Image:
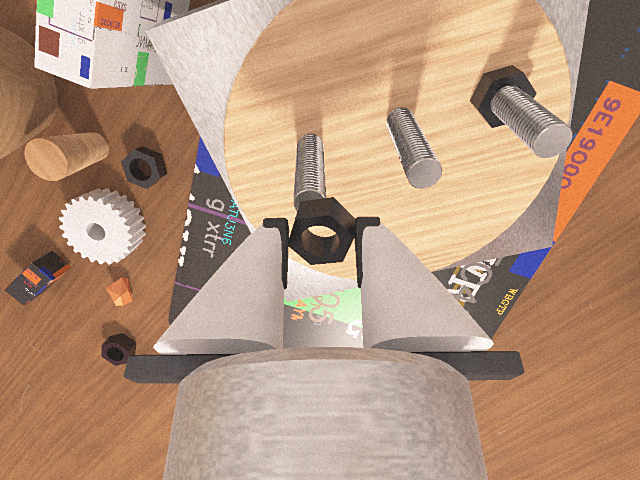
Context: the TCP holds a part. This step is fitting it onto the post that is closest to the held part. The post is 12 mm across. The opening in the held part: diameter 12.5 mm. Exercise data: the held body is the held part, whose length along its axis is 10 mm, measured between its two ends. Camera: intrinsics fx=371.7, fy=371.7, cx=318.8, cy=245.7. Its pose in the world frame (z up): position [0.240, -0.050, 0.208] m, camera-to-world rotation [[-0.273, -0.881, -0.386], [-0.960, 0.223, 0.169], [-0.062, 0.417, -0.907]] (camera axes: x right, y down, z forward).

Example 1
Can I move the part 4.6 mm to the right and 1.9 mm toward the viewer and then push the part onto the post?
Not yet. That move goes the wrong way. Tilt the part's tail end 8° to the right, pivoting on its leading end. Move the part 4.6 mm to the left and 1.9 mm toward the viewer. Then guide it straight on.

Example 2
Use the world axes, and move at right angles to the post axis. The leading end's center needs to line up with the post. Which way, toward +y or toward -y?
+y

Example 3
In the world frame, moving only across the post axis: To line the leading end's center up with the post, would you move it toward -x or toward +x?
+x

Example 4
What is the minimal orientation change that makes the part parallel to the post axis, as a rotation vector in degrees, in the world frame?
[7, -2, 2]

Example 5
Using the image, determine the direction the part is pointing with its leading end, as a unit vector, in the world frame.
[0.25, -0.13, -0.96]

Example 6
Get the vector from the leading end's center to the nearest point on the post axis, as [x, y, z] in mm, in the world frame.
[3.0, 3.9, 0.9]

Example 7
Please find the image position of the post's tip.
[309, 203]

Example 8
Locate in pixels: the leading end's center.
[323, 222]

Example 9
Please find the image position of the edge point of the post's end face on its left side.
[293, 204]

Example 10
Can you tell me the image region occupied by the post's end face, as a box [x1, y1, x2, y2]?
[293, 189, 326, 217]

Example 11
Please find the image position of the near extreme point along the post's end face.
[309, 189]

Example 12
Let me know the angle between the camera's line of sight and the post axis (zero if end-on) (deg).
34°

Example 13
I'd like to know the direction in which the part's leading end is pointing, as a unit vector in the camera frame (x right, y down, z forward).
[0.12, -0.65, 0.75]

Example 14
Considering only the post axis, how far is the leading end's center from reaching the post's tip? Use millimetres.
8.5 mm

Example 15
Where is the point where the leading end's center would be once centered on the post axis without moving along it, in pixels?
[309, 218]

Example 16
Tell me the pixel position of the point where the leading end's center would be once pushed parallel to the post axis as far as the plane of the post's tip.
[322, 208]
